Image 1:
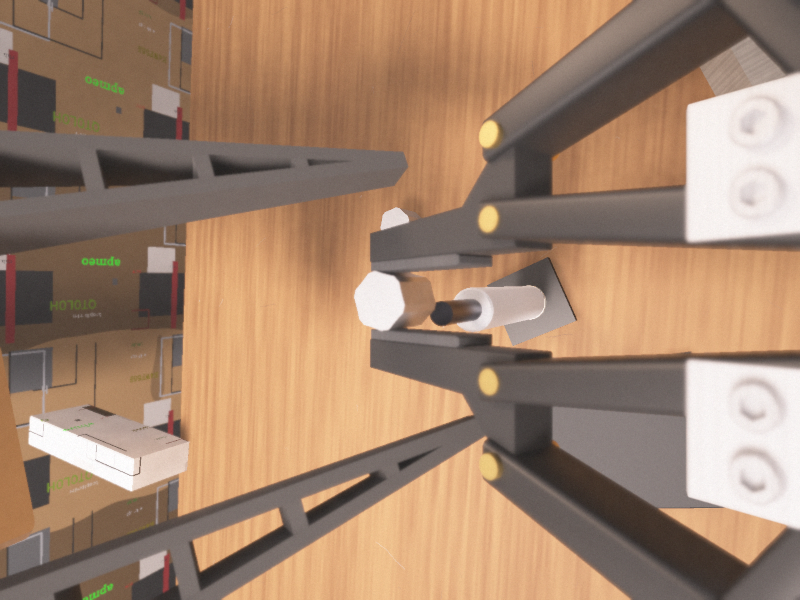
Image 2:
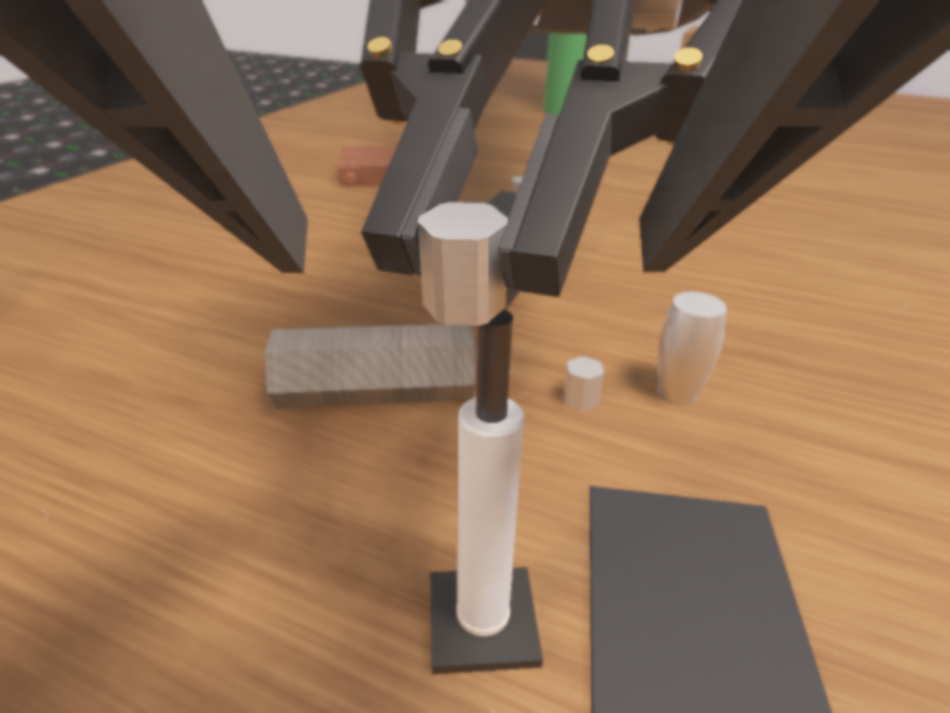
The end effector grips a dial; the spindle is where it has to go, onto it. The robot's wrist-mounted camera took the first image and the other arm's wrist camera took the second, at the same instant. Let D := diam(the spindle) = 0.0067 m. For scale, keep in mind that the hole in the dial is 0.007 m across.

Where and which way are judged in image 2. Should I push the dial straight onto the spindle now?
Not yet. Tilt the dial's tail end 3° to the far side, pivoting on its leading end. Move the dial 5.6 mm right and 4.5 mm to the far side. Then slide it straight on.
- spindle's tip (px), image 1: (441, 313)
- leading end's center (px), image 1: (412, 299)
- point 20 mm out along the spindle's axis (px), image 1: (406, 318)
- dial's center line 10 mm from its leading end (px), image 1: (392, 300)
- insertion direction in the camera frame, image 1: [0.46, -0.03, 0.88]
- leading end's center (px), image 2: (464, 304)
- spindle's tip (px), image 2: (495, 316)
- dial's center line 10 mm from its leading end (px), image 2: (463, 253)
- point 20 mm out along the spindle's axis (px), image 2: (499, 213)
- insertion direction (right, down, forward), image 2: [-0.02, 0.83, 0.56]
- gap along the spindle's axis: 4.9 mm
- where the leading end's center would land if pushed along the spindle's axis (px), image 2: (464, 328)
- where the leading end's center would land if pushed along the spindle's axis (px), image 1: (420, 298)
